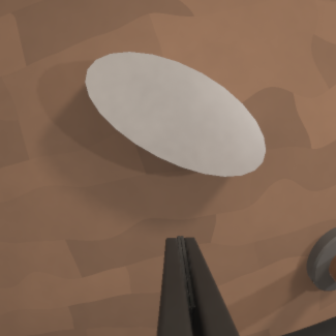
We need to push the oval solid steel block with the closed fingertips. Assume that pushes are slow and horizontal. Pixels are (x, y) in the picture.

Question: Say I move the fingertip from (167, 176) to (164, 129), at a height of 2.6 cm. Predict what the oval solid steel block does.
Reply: It slides, and turns clockwise by about 5° (seen from above).
